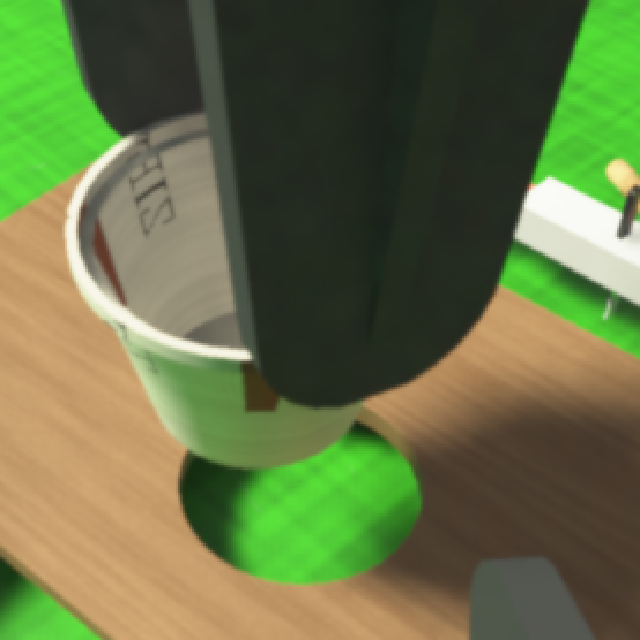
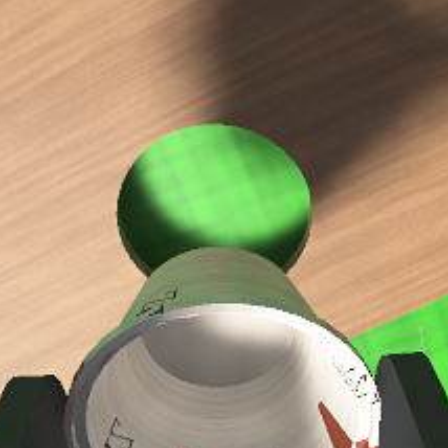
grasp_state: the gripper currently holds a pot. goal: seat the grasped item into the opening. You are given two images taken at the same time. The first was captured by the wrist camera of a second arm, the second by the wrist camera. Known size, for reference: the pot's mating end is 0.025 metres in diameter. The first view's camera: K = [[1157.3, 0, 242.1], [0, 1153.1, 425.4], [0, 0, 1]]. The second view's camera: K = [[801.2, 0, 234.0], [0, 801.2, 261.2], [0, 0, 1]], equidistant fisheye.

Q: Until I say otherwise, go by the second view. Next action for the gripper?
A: Shift the pot 6 mm towards the camera. Then slide it straight in.
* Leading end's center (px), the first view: (257, 384)
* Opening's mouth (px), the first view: (300, 481)
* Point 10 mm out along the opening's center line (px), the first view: (301, 434)
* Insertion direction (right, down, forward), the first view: [0.02, 0.65, 0.76]
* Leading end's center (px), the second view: (217, 321)
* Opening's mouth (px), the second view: (214, 217)
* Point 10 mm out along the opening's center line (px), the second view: (213, 244)
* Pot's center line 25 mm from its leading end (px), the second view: (223, 433)
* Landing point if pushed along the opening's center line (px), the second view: (218, 250)
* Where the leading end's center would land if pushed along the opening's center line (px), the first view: (258, 498)
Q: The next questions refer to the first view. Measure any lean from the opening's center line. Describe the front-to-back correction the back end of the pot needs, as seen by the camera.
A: Leaning away from the camera
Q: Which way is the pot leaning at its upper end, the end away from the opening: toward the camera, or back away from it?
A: Toward the camera
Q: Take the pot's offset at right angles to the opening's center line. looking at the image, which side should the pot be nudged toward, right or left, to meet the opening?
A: right
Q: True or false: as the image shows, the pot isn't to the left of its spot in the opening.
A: False
